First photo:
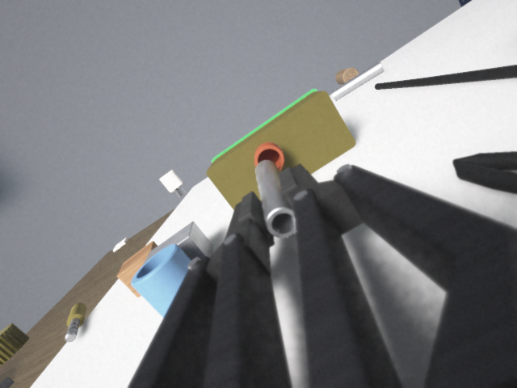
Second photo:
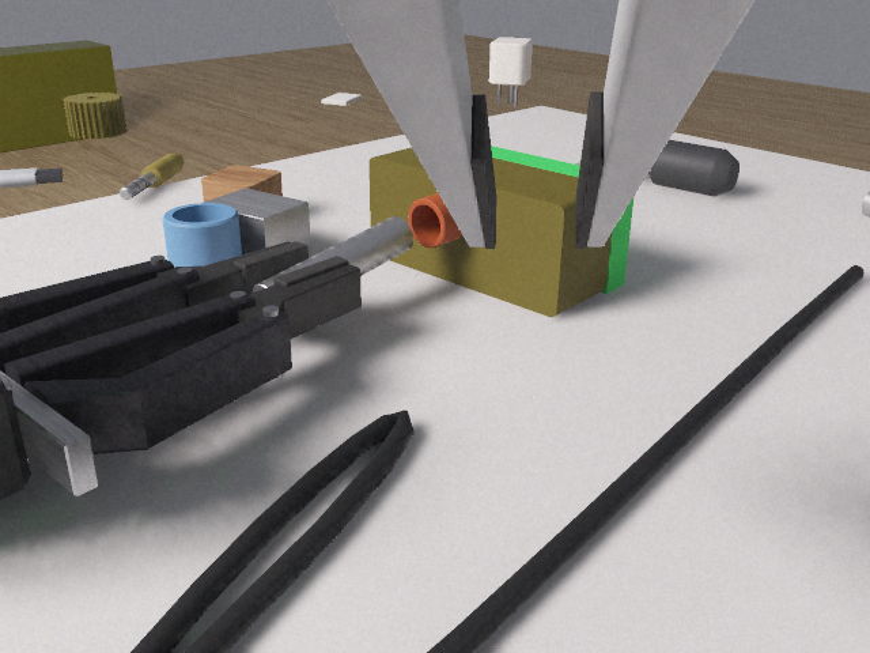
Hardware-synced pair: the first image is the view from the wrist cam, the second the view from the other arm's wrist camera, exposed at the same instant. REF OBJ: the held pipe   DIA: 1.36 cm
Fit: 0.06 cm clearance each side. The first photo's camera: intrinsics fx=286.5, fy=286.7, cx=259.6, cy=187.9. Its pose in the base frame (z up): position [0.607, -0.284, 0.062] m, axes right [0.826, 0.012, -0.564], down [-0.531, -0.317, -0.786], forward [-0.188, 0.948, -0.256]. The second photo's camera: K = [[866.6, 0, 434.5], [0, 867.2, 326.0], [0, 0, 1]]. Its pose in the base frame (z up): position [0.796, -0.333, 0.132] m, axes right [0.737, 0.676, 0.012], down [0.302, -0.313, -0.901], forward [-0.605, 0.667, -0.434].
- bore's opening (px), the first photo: [269, 160]
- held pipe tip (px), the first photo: [266, 170]
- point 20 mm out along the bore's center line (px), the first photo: [270, 168]
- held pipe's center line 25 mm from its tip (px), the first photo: [271, 186]
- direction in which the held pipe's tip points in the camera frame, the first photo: [-0.08, -0.37, 0.92]
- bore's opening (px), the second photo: [425, 224]
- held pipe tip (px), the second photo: [399, 233]
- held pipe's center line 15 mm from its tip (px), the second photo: [371, 248]
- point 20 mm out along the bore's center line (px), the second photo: [387, 237]
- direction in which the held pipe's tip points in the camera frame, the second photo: [0.64, -0.42, 0.64]
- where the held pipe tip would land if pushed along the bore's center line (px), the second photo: [417, 227]
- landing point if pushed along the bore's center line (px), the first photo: [266, 167]
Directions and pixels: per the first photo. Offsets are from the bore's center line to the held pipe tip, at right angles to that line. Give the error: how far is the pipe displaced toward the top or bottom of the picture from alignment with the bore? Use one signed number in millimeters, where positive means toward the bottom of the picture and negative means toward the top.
+4 mm
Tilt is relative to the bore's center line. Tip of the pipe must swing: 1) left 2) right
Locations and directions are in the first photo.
2
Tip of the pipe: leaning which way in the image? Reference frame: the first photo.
Left
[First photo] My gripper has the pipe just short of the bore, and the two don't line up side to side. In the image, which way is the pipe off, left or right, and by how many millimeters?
Left, 2 mm
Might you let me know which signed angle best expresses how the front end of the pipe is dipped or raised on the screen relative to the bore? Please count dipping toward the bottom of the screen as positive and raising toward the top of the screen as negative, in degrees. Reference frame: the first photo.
-4°
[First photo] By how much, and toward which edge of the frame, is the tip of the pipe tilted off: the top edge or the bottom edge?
4° toward the top edge
